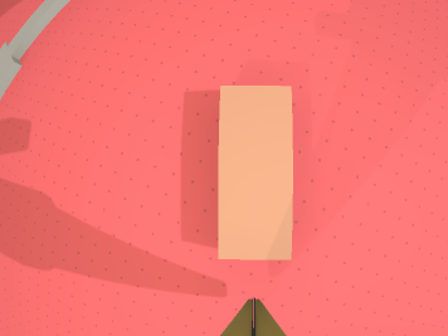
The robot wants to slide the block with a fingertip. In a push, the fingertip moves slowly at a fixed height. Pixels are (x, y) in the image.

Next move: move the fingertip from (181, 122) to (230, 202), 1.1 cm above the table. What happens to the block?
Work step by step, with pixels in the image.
In the image, it goes mostly down.
The center of mass is at (255, 171).
The push's line passes left of the center of mass.
Pushing down, left of the center of mass, turns it counterclockwise.
Answer: It slides, and turns counterclockwise by about 10° (seen from above).
